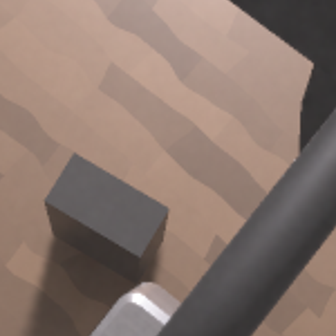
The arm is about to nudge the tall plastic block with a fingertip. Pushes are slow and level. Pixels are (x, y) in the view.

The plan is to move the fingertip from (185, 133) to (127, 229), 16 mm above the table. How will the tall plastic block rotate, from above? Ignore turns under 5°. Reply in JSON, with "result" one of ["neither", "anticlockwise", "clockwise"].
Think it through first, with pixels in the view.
In the view, it goes mostly down.
The center of mass is at (107, 222). Projected to the push's height, it's at (107, 232).
The push's line passes right of the center of mass.
Pushing down, right of the center of mass, turns it clockwise.
Answer: {"result": "clockwise"}
